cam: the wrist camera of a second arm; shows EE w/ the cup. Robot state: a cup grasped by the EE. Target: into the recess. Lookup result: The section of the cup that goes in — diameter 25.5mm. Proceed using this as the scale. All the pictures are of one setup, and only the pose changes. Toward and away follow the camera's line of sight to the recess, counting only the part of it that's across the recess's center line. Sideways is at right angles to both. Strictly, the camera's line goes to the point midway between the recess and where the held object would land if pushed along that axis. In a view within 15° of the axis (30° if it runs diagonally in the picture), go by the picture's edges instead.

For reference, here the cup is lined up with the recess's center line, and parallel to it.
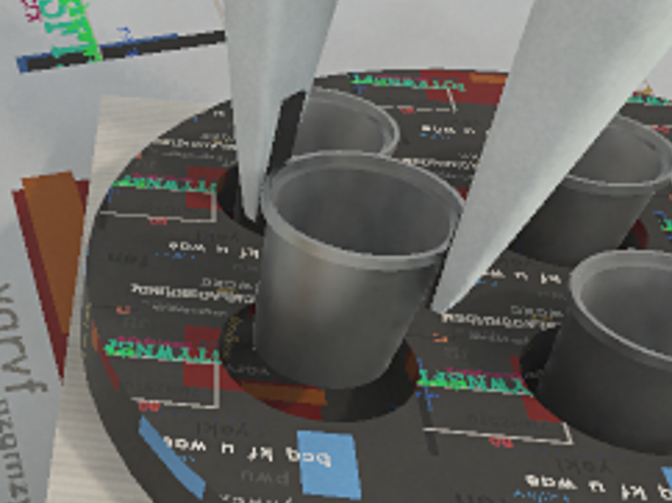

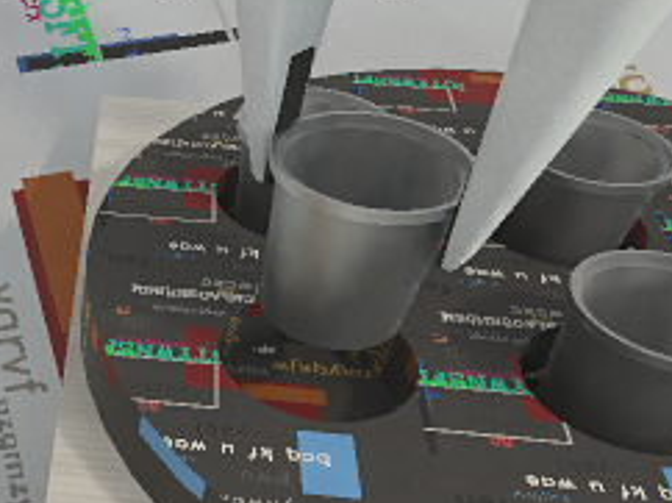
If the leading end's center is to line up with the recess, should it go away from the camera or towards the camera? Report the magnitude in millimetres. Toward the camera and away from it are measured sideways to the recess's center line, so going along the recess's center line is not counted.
4 mm towards

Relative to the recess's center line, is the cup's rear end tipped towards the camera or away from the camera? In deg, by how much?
0°

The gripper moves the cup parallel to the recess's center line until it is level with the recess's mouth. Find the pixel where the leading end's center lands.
(318, 342)

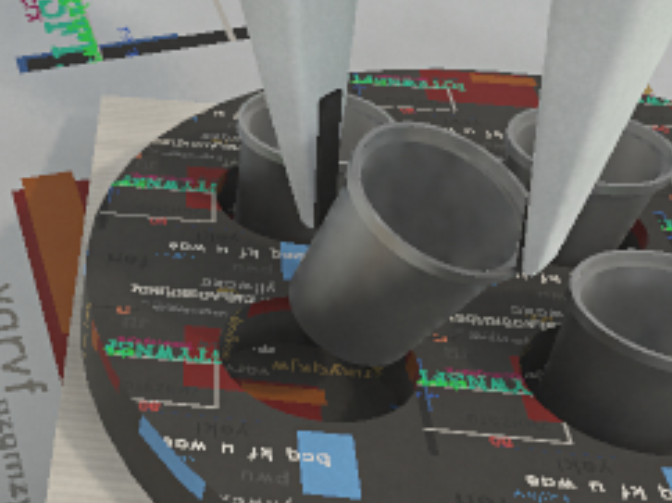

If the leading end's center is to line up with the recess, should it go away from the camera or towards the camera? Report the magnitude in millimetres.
7 mm towards

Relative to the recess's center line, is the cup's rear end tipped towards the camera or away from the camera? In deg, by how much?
8° towards

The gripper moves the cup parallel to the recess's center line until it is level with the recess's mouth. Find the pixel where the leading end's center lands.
(342, 339)

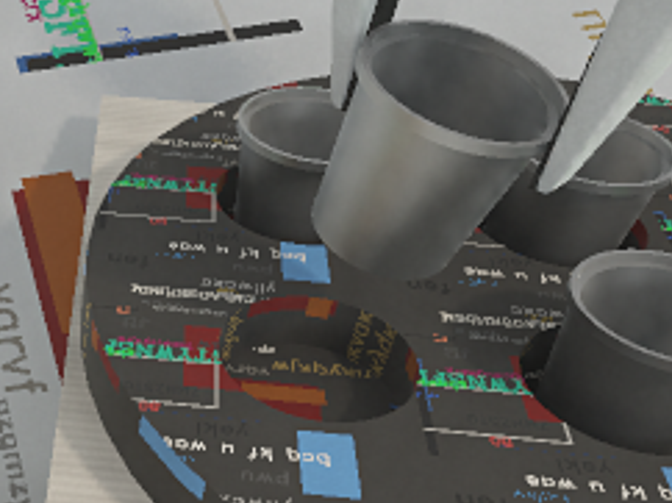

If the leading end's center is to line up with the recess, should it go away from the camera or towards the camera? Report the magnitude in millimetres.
10 mm towards

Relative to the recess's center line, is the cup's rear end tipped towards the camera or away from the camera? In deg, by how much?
4° towards

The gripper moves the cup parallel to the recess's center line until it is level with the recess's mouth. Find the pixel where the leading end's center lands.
(347, 331)

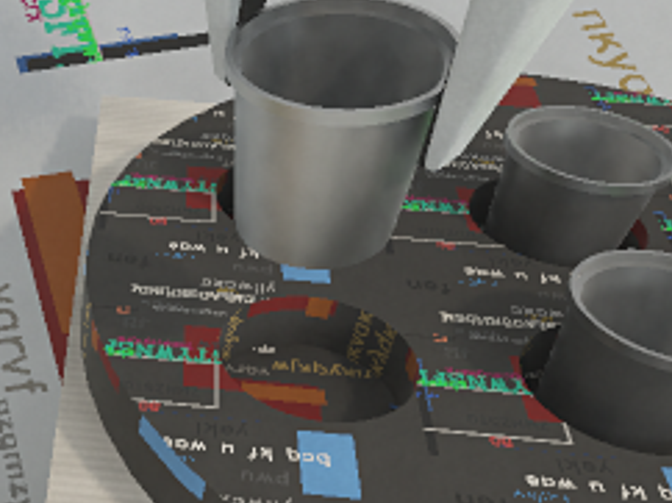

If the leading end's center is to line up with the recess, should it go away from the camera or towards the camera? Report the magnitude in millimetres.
4 mm away

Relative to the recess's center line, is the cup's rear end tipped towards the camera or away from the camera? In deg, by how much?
6° towards

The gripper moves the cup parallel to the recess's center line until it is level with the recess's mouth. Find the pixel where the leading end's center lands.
(274, 359)

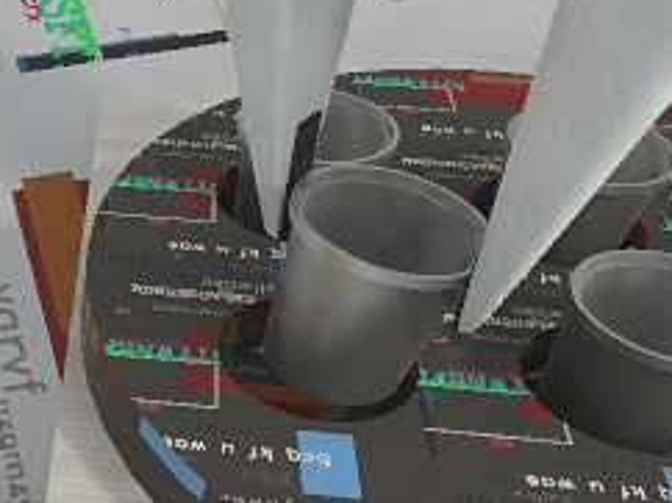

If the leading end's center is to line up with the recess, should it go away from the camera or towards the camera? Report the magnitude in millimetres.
3 mm away

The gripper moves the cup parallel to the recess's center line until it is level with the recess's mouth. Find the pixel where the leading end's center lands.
(327, 368)

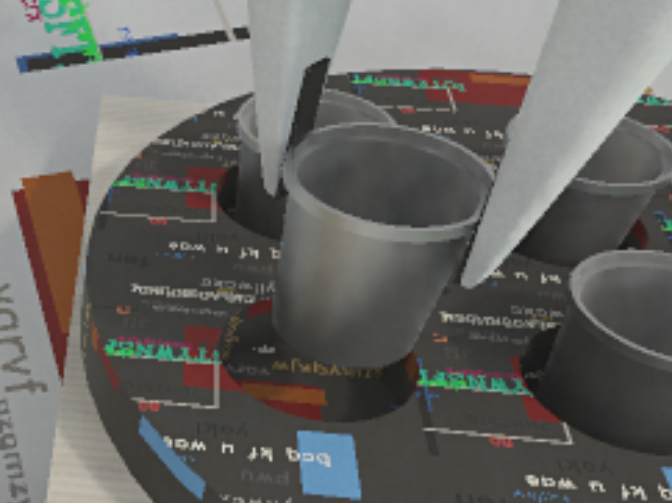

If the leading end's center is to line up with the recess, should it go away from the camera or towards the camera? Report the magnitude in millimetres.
1 mm away

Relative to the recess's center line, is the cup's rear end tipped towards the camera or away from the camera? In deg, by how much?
0°

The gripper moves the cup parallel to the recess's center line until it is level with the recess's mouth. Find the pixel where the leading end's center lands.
(330, 363)

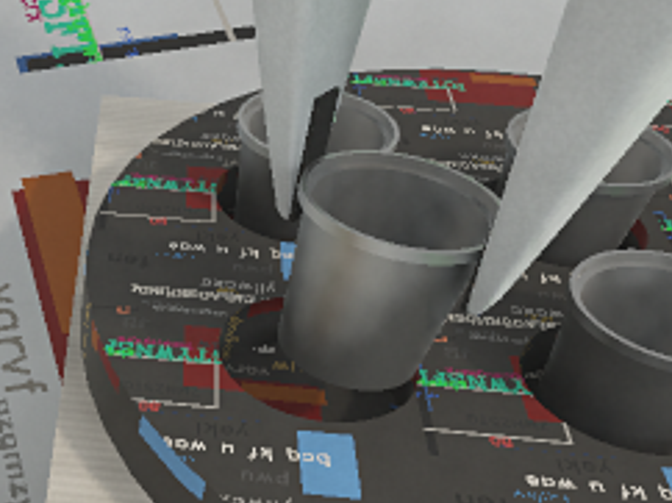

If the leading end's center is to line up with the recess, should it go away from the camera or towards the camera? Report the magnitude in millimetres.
2 mm away

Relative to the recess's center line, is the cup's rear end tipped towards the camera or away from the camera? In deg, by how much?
3° away

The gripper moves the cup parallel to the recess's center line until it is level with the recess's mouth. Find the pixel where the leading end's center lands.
(340, 366)
